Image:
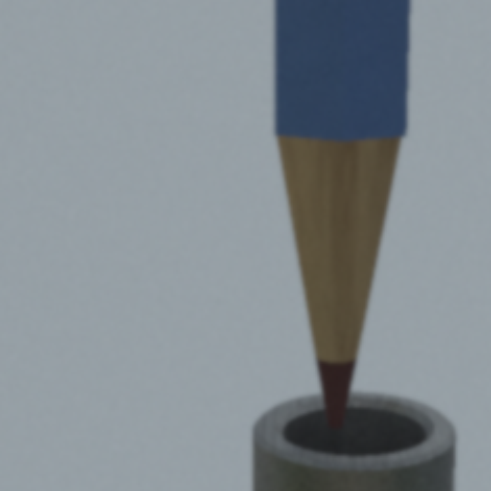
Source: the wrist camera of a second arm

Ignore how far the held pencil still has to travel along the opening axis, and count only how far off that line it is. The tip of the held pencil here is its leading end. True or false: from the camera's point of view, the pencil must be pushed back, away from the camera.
True

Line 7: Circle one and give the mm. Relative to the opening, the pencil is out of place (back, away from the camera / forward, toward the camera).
Forward, toward the camera, 0.8 mm

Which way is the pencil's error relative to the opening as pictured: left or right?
Left

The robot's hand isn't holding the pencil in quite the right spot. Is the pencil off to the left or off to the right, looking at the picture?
It's off to the left.

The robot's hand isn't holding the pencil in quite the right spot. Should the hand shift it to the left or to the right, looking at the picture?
It should shift it to the right.
